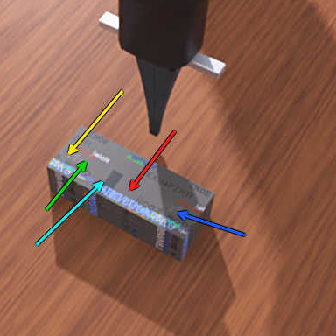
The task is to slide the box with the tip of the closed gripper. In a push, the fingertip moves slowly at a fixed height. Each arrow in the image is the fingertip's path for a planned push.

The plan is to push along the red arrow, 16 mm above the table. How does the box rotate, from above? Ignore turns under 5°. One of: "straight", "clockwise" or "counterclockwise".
straight
